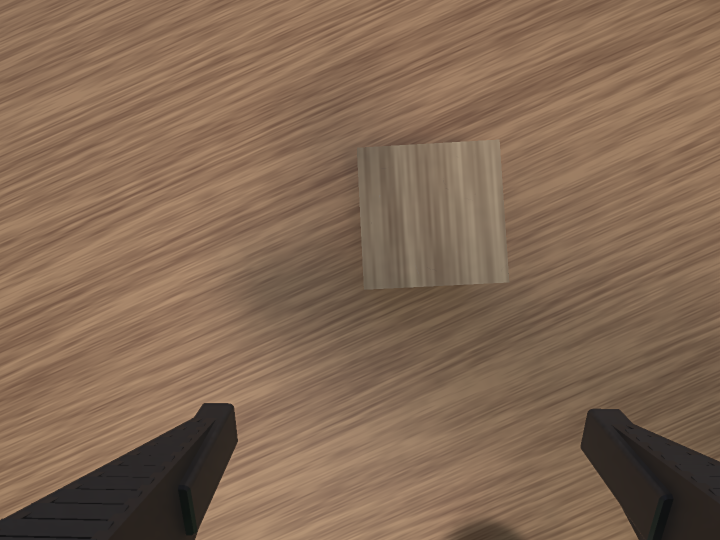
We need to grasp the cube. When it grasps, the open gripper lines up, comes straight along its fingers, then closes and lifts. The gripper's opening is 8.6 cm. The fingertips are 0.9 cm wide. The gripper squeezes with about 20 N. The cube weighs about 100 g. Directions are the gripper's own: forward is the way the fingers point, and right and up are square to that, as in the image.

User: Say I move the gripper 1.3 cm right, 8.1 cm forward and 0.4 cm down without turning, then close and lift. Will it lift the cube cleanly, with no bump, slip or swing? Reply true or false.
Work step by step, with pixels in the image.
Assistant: Open fingertips: (324, 311) and (516, 313)
Their height above the table: 2.8 cm
Way in: clear.
Between the pads: nothing. They close 0.6 cm to the side of it.
Answer: false

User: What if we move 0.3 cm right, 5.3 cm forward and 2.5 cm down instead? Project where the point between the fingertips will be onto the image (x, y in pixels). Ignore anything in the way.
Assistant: (401, 387)

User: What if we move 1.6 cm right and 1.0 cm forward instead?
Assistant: (463, 401)

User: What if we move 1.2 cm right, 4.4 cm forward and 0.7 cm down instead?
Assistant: (429, 360)

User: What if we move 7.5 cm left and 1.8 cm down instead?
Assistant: (124, 477)

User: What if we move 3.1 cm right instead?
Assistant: (535, 427)

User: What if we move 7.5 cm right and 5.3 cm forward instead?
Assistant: (596, 332)

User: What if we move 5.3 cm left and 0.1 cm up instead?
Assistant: (198, 420)
